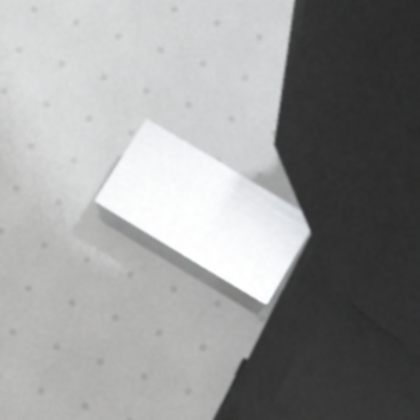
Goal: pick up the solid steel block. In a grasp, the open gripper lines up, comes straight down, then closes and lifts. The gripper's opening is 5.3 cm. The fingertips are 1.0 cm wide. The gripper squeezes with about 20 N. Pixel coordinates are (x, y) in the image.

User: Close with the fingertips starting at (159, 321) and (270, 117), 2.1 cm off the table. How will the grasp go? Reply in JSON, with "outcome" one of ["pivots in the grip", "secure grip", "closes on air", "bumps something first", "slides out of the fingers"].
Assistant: {"outcome": "secure grip"}
